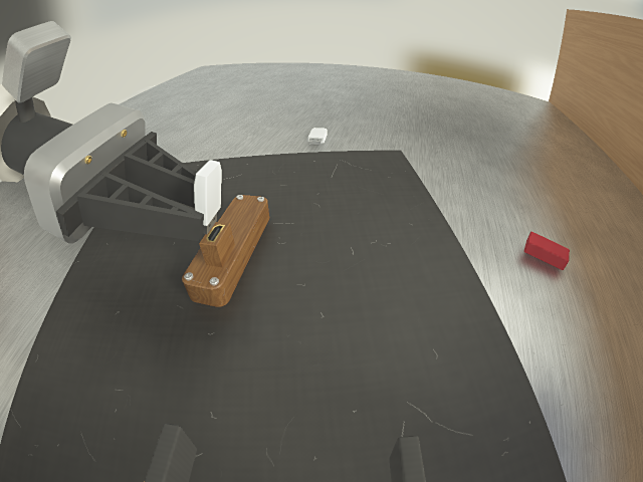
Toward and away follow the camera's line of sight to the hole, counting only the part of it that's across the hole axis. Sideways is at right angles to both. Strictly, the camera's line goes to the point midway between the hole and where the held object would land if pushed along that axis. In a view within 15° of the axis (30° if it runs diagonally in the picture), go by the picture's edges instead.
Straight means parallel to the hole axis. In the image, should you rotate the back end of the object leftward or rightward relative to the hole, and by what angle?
Leftward, 10.3°
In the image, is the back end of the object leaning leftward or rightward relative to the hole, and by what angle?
Rightward, 10.3°
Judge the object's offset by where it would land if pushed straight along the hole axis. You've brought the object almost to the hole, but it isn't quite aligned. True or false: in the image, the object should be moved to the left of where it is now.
False
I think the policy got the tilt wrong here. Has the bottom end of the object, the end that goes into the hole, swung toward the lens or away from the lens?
away
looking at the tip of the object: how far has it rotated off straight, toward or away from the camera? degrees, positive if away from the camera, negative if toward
+6.6°
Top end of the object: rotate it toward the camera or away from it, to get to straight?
Away
